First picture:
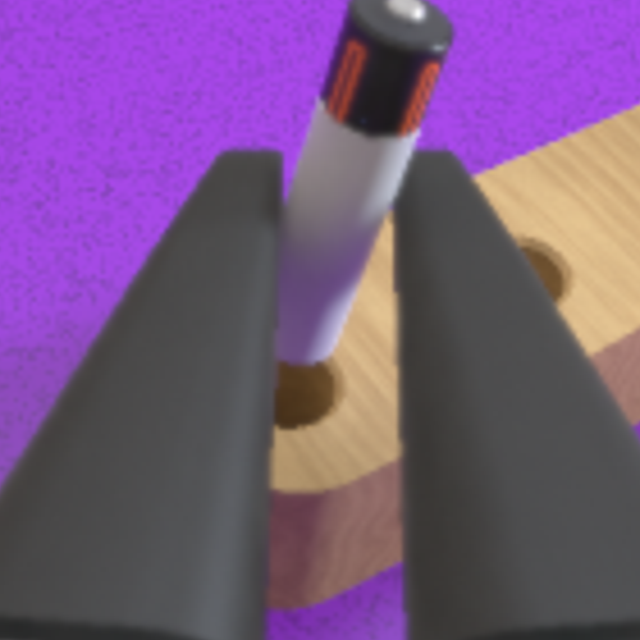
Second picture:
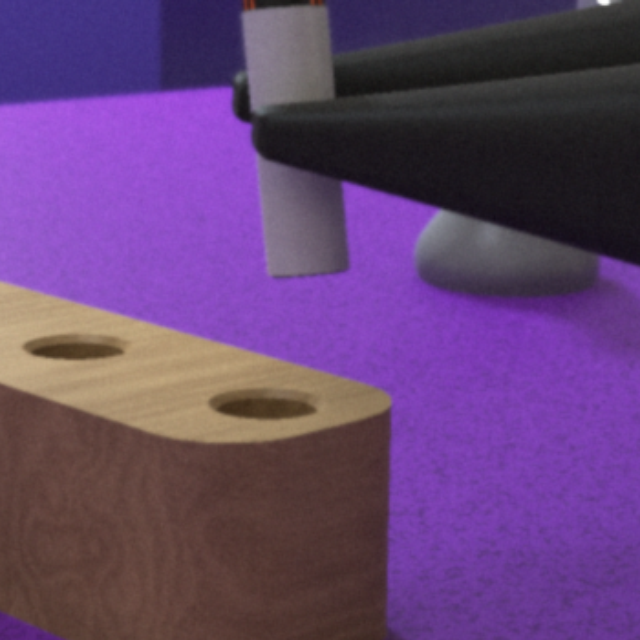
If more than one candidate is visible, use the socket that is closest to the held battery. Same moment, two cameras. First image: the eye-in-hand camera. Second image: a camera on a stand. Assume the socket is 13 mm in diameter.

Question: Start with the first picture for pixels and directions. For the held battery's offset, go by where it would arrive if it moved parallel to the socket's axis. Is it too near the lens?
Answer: Yes

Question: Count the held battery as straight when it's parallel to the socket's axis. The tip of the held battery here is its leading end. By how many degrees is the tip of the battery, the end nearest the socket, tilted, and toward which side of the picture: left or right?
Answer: 9.3° to the left

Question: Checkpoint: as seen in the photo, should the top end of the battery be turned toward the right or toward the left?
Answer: left

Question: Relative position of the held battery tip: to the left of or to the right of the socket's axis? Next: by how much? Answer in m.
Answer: 0.0000 m

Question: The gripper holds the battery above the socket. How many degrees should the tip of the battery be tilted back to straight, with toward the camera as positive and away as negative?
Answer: -5.0°

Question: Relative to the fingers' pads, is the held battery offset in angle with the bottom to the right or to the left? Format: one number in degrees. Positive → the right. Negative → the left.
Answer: -15.1
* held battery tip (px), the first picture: x=291, y=331
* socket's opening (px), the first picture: x=286, y=383
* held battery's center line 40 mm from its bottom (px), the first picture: x=391, y=49
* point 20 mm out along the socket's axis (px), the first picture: x=297, y=280
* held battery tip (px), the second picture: x=309, y=274
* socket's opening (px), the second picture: x=267, y=403
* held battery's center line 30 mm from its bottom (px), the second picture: x=286, y=34
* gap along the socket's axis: 0.0170 m
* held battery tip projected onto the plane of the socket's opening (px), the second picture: x=308, y=402
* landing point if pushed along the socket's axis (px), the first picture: x=282, y=416

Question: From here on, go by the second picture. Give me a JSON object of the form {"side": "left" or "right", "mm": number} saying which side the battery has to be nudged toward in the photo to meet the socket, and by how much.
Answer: {"side": "left", "mm": 5.3}

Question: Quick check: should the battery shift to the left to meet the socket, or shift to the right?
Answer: It should shift to the left.

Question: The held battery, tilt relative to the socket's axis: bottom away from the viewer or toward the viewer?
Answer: toward

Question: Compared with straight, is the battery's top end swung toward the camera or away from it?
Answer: The top end is swung away from the camera.
